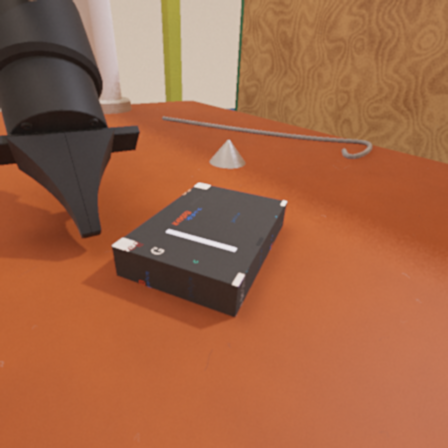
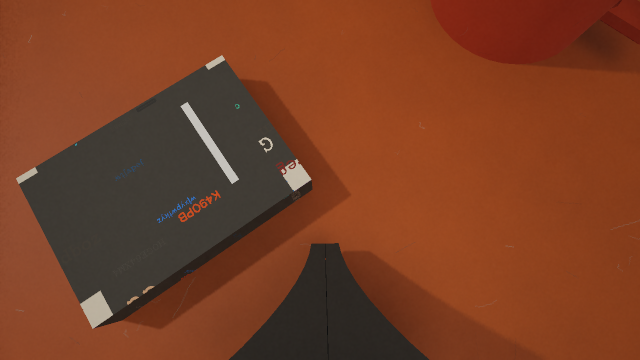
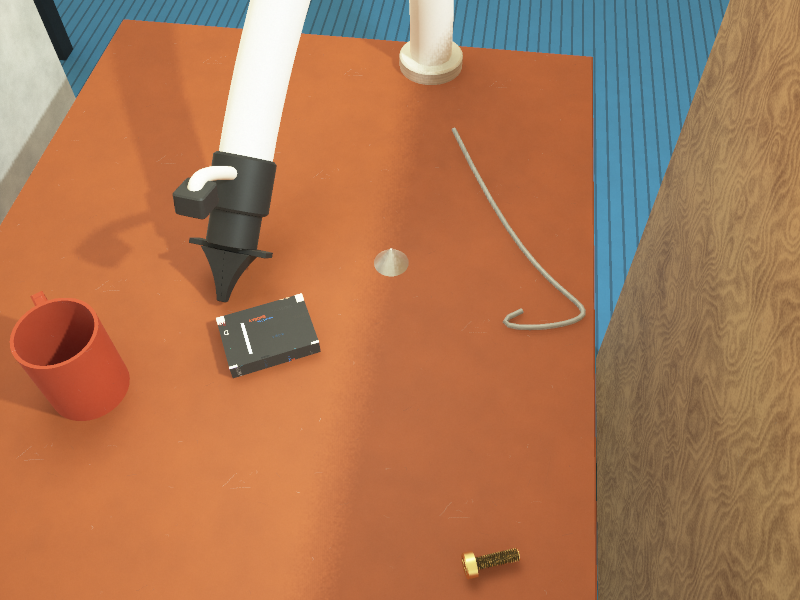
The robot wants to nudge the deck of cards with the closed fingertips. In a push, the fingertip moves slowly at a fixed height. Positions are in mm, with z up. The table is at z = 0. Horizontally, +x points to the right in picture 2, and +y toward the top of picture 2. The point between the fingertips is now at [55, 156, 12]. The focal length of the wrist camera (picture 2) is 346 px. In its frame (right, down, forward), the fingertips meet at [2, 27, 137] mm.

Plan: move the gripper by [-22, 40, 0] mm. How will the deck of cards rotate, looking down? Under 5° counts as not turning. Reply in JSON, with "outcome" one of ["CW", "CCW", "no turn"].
{"outcome": "CCW"}

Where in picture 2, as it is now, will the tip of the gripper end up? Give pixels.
[272, 153]
